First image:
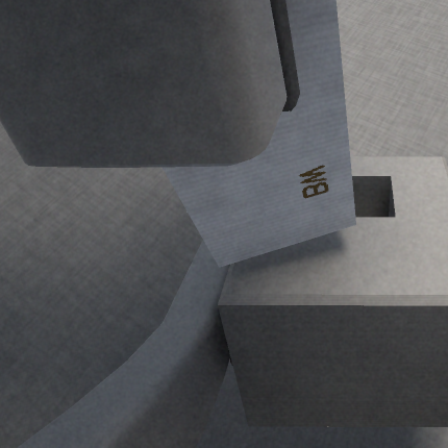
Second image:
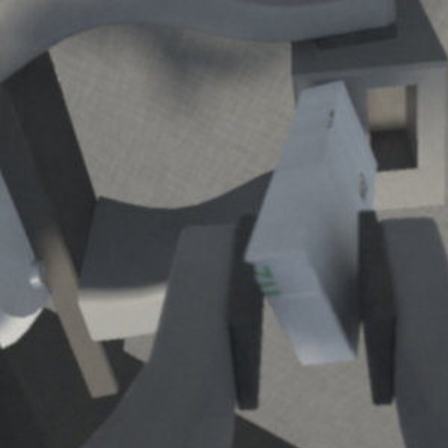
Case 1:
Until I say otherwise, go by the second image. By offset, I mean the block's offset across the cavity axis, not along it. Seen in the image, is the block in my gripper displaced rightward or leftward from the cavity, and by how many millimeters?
Leftward, 8.8 mm
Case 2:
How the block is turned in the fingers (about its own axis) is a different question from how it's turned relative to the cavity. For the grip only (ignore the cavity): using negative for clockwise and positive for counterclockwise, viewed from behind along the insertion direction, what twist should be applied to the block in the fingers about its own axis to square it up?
-20°
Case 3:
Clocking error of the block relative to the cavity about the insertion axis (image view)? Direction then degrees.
CCW 17 deg
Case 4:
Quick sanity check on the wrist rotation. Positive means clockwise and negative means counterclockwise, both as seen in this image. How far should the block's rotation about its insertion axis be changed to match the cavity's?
17°
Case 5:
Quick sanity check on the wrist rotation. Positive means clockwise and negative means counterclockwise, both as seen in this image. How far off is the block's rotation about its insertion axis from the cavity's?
-17°
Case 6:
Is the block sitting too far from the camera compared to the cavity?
No
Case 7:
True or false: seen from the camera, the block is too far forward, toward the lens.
True
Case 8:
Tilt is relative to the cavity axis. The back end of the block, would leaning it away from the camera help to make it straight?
Yes
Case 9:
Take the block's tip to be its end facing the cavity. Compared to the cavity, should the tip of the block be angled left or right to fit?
Left.
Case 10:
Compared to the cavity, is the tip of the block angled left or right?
Right.
